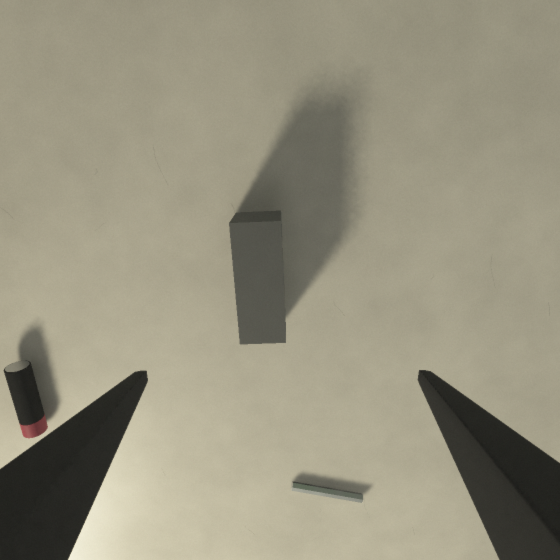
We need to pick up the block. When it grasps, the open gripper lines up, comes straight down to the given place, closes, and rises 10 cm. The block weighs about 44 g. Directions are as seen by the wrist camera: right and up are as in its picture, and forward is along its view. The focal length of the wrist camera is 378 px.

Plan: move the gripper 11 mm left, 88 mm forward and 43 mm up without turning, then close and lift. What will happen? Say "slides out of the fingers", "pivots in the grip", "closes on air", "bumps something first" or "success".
success
